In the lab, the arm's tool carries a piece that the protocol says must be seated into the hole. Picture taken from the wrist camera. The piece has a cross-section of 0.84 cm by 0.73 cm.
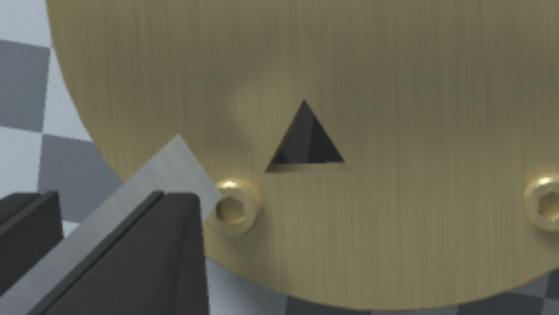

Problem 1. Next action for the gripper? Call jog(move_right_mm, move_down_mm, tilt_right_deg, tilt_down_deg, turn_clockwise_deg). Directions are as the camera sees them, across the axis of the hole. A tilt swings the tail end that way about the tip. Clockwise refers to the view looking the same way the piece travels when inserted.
jog(11.9, -0.9, -2, -2, 0)
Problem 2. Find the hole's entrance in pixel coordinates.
(306, 147)
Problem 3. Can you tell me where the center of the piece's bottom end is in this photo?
(181, 176)
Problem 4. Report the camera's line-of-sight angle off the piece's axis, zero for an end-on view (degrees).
24°
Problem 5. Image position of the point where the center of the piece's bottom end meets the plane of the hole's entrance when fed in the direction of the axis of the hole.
(205, 155)
